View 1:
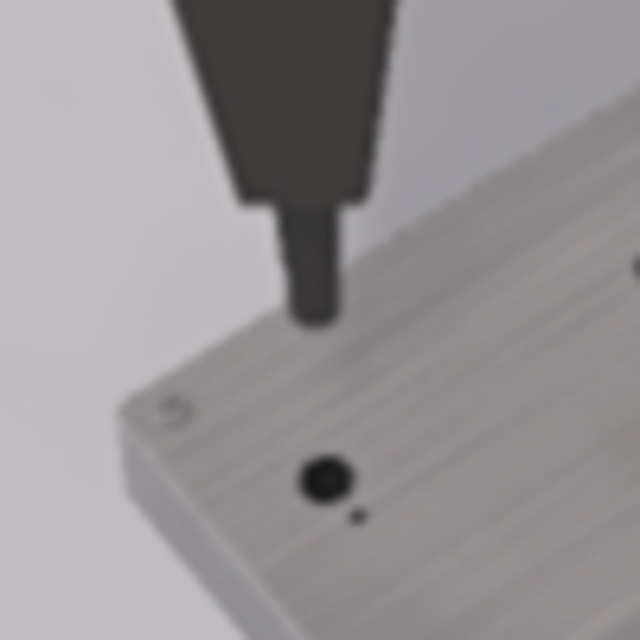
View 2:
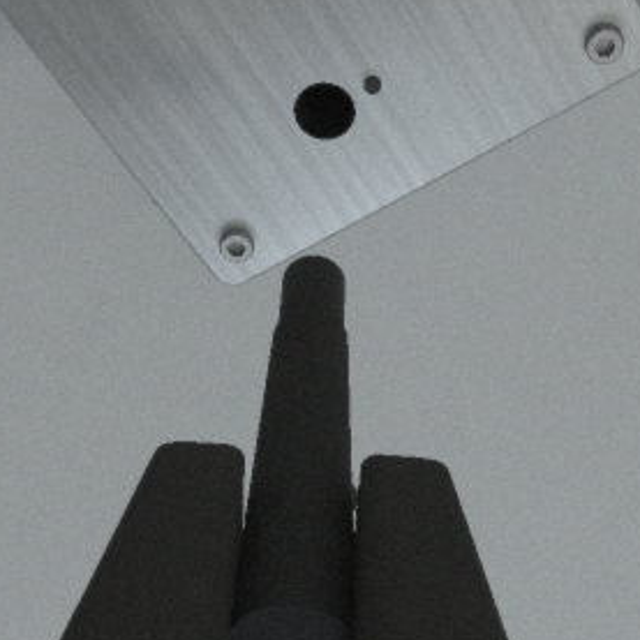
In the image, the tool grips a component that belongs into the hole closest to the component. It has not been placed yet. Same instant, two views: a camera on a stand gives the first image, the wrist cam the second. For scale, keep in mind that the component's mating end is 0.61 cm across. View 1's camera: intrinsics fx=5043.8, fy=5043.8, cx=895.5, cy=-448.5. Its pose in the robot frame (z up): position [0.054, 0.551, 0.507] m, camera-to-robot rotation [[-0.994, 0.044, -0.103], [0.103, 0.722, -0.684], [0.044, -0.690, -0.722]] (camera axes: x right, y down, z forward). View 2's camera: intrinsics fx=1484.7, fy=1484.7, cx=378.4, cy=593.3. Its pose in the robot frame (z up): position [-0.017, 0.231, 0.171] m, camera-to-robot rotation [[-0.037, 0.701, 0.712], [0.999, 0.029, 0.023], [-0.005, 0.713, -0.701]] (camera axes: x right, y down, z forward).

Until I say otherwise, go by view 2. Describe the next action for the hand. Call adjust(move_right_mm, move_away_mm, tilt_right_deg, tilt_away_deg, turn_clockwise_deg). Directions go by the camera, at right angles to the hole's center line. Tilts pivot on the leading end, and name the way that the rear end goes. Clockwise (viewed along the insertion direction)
adjust(0.0, 0.0, 0, 0, 0)
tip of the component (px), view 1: x=315, y=308
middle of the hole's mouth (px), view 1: x=326, y=479
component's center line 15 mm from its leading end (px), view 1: x=309, y=227
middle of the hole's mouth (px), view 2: x=324, y=111
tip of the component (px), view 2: x=314, y=280
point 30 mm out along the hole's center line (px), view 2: x=315, y=260
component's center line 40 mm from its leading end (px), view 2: x=295, y=573
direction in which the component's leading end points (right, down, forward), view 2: [0.00, -0.71, 0.70]
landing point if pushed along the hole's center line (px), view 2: x=324, y=111
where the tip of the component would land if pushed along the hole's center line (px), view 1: x=326, y=479
